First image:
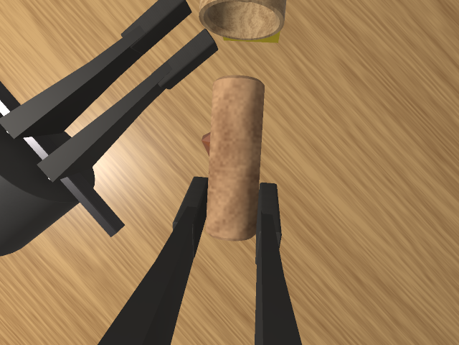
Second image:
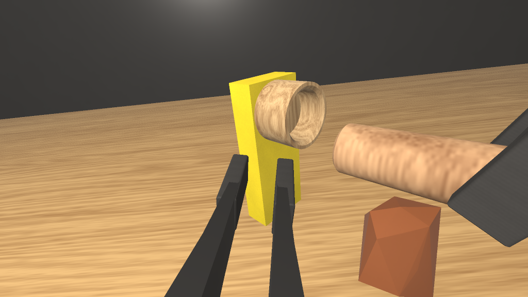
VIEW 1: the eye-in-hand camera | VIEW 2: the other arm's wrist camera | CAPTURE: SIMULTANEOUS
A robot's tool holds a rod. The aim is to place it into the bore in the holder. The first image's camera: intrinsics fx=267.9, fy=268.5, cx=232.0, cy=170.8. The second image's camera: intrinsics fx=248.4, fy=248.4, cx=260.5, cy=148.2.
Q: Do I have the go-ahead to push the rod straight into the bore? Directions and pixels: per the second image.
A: No. Shift the rod 12.0 mm toward the top of the picture and 5.5 mm toward the viewer. Then push it straight in.

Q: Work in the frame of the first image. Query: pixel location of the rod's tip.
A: x=238, y=82

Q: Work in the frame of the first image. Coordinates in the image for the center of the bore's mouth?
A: x=241, y=22

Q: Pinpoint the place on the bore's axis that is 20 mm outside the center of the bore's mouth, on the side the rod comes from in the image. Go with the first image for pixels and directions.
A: x=237, y=68

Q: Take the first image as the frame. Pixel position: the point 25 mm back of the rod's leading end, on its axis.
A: x=236, y=132

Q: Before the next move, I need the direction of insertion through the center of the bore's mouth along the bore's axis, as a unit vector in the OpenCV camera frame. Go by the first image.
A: [0.08, -0.99, -0.07]

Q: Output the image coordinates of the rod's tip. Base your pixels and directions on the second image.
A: x=343, y=147

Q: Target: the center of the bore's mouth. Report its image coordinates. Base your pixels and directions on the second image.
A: x=307, y=116

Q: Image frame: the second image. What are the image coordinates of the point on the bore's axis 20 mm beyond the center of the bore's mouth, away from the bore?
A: x=340, y=122

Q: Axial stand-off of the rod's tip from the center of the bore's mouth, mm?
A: 22.5 mm

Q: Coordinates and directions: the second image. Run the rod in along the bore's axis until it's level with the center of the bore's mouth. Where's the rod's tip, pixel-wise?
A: x=307, y=138

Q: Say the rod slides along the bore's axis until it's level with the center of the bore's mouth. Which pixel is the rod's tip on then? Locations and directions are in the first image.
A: x=242, y=35
